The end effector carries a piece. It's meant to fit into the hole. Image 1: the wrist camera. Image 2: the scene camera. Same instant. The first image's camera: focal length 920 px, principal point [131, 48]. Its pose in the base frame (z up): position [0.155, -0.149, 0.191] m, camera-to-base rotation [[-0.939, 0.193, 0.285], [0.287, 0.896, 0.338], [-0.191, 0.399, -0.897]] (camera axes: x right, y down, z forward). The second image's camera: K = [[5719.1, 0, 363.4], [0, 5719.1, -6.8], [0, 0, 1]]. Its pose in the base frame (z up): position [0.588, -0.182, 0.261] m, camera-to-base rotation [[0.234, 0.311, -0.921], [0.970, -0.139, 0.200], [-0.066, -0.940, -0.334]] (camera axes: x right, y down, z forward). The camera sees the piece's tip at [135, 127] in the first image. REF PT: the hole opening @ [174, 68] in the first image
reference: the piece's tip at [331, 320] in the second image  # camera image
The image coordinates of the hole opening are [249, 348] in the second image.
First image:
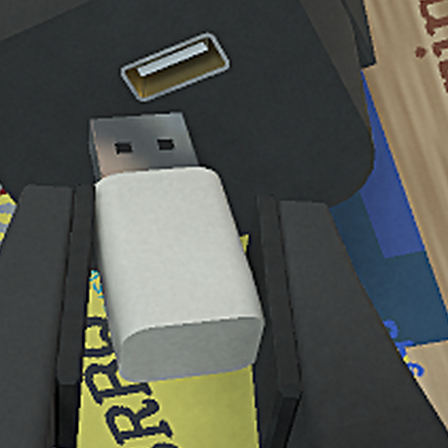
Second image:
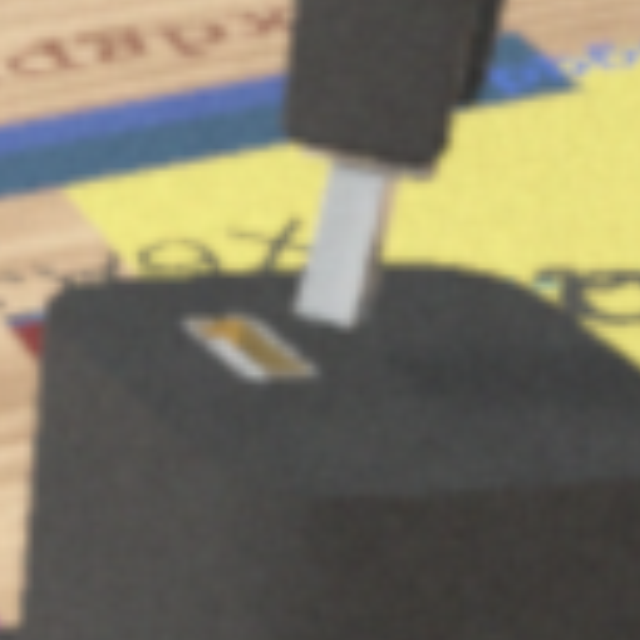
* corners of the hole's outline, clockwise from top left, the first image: [123, 70], [209, 35], [227, 65], [141, 99]
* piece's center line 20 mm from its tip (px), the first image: [167, 250]
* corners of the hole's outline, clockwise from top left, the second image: [189, 323], [246, 320], [311, 372], [252, 376]
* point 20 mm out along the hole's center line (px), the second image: [271, 103]
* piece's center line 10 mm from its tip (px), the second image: [360, 193]
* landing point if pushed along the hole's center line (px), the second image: [326, 376]
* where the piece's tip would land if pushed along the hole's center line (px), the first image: [138, 106]
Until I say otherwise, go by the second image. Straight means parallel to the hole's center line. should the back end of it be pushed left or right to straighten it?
left
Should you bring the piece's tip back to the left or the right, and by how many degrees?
The right, 8°
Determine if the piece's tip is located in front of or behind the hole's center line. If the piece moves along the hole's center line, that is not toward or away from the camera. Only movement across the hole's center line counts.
in front
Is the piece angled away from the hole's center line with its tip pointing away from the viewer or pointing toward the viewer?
toward
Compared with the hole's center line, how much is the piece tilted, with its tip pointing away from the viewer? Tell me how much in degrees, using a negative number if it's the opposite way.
-16
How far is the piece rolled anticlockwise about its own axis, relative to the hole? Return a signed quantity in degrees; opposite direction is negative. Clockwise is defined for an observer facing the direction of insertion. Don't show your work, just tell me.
-33
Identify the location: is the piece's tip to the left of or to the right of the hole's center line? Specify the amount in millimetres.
6.2 mm right
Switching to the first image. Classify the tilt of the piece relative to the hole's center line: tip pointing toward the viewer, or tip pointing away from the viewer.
toward
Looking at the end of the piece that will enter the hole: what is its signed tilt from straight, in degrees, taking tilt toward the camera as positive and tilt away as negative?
5°
